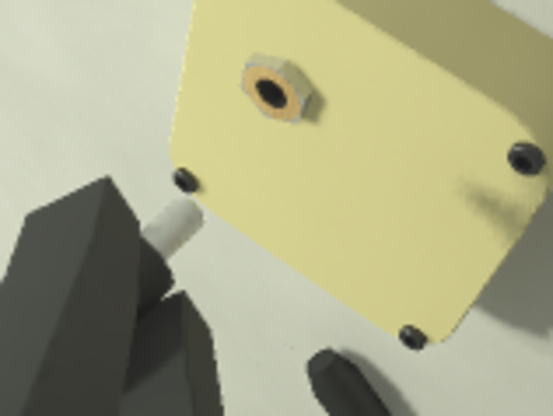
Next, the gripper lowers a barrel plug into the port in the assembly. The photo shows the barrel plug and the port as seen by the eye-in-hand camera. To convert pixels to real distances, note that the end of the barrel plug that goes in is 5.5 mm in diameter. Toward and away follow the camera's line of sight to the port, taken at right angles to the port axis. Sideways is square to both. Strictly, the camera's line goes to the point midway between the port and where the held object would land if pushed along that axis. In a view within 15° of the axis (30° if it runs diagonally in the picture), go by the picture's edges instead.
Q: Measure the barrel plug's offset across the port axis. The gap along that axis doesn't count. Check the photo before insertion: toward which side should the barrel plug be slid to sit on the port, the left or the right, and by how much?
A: The left, 3 mm
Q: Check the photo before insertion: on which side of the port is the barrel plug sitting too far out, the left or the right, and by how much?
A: The right, 3 mm
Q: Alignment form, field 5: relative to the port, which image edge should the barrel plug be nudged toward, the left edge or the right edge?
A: Left edge
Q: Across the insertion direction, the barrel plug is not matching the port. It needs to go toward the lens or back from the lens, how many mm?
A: Back from the lens, 5 mm.
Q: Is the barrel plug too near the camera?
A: Yes
